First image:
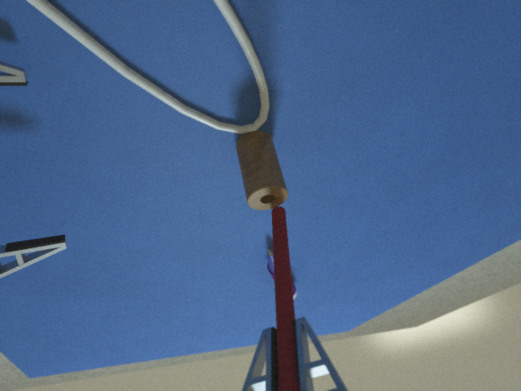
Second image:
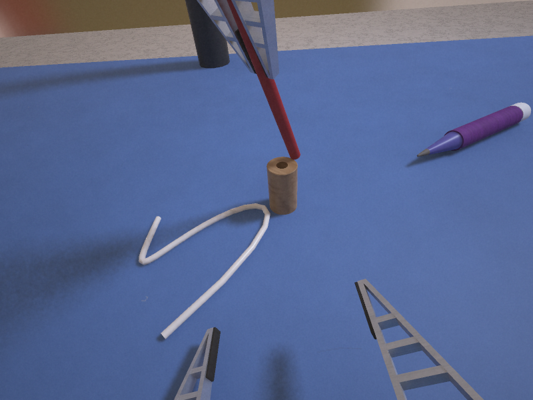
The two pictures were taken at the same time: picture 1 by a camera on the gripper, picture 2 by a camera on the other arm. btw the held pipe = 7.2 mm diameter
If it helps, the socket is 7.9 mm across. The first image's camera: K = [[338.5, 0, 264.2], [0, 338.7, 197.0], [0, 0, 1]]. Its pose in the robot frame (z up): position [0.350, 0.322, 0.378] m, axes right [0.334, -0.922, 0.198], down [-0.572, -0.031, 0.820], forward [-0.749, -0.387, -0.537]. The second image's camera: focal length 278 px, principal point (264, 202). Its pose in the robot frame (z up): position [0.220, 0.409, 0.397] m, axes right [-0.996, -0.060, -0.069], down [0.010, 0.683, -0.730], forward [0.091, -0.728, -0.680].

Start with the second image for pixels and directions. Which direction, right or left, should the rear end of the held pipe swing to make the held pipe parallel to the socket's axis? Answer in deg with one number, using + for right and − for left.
14

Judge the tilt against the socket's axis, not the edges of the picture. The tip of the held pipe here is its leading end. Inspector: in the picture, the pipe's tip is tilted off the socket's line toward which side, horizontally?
Right

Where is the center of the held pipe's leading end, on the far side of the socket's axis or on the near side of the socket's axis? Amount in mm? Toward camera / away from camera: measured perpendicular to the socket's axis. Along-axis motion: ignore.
8.9 mm to the far side

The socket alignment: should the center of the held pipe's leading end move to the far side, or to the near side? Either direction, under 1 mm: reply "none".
Near side

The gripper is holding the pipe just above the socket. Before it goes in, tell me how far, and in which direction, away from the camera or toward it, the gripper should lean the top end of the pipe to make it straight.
17 degrees, away from the camera

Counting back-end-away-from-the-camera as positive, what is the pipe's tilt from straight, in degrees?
-17 degrees

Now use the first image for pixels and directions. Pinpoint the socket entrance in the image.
(267, 199)

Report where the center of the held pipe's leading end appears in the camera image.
(278, 211)

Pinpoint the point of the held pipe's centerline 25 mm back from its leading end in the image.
(280, 246)

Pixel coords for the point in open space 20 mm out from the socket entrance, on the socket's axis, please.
(276, 234)

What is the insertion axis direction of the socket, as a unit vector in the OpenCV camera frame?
[-0.20, -0.82, 0.54]

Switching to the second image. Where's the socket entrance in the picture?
(282, 165)

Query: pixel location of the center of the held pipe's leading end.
(295, 155)

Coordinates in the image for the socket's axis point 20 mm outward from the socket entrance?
(281, 138)

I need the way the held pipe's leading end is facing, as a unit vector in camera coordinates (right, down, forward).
[0.33, 0.49, 0.81]

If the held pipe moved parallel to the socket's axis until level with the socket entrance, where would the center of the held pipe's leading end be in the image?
(295, 157)

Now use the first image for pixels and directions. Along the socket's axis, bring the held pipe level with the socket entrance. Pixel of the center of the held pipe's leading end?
(277, 209)

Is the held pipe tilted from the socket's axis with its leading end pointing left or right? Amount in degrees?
7° right

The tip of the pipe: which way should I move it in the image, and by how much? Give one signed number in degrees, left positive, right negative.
7°
